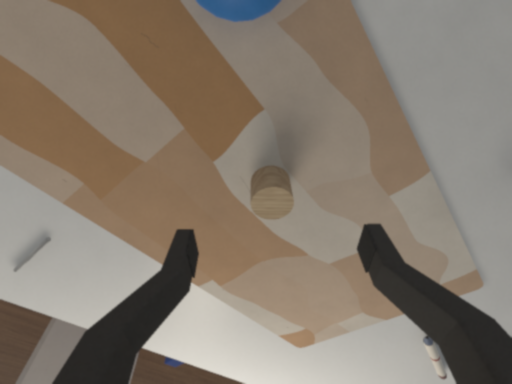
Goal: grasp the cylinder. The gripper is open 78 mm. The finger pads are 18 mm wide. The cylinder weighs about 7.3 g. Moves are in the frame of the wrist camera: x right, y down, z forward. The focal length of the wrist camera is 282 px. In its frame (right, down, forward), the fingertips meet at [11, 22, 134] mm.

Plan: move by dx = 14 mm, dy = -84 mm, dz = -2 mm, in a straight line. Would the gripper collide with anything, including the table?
No.

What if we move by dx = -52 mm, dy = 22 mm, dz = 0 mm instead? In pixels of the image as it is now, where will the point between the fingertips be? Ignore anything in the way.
[168, 285]
